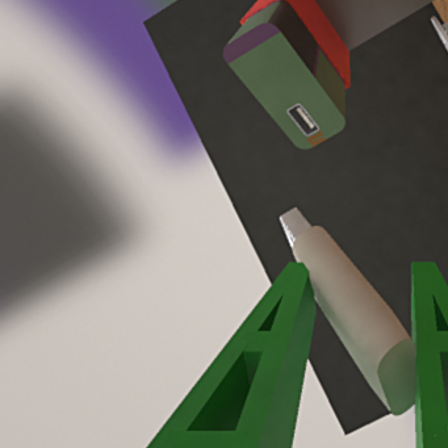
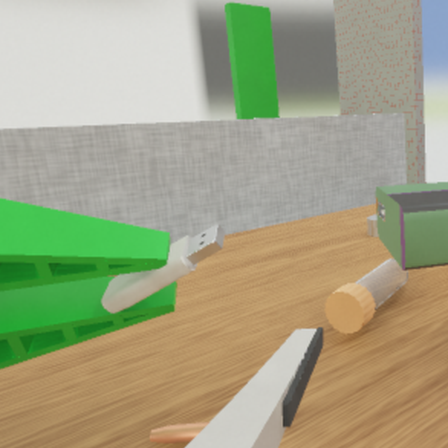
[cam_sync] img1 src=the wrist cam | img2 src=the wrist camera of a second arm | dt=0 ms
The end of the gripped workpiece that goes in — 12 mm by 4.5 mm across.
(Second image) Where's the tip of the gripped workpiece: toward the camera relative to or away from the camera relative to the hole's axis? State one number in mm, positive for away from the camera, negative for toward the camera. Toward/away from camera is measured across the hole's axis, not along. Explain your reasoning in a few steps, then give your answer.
The second image: tip at [220, 235], hole at [381, 211]
The first image: tip at [295, 230], hole at [303, 120]
Let g be the gap along the axis, d the offset away from the second image's camera, and s the offset downward in the second image
s ≈ 3.9 mm
In the second image it looks 59.1 mm out along the axis: 0.98 g + 0.18 d = 59.1
In the first image it looks 2.8 mm across the axis (right is positive): 0.84 d + 0.55 s = 2.8
Solving: g = 60.2 mm, d = 0.8 mm
Answer: 0.8
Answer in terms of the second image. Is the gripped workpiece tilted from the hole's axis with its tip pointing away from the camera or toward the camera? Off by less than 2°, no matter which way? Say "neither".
toward
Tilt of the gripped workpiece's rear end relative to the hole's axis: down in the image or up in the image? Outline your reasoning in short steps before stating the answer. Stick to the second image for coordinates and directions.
Tip at [220, 235]
30 mm back along its center line: [149, 275]
If it were straight, that would be at [128, 244]
The difference has a component of 34.4 px down in the image
At about 2.8 px/mm, that's 34.4 / 2.8 = 12.3 mm
Its rear end leans asin(12.3 / 30) = 24° that way, so its tip points up in the image
Answer: down
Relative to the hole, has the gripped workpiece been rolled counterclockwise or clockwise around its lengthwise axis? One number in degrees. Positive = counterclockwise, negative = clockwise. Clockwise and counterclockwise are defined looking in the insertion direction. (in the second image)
-18
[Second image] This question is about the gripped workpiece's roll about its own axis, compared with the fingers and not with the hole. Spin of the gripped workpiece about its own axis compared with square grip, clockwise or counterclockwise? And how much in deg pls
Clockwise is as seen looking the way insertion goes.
counterclockwise, 14°
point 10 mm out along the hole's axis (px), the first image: [300, 133]
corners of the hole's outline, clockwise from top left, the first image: [287, 111], [299, 104], [318, 129], [307, 135]
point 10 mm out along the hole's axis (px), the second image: [356, 213]
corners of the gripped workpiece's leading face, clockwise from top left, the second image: [217, 223], [225, 231], [222, 249], [214, 240]
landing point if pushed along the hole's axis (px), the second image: [382, 221]
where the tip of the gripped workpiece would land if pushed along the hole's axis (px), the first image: [312, 114]
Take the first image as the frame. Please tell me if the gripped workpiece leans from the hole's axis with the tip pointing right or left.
left
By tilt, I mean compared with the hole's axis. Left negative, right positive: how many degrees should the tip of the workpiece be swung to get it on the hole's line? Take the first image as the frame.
26°
